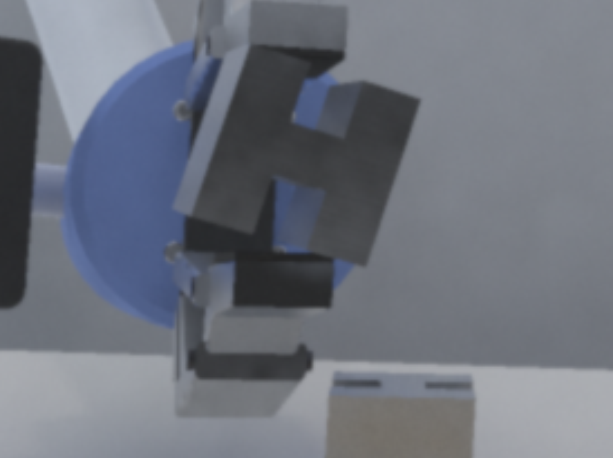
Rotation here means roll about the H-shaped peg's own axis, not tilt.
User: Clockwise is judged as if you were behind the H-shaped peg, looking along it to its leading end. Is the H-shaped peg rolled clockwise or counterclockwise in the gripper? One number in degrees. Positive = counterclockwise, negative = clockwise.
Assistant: 15
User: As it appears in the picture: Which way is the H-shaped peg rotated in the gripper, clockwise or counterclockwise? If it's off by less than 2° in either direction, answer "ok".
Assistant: clockwise
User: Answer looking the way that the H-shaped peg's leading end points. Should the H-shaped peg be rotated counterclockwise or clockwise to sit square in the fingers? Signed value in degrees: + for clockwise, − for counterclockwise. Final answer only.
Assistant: 15
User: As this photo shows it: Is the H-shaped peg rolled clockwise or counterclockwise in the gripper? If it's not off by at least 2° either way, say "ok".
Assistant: clockwise
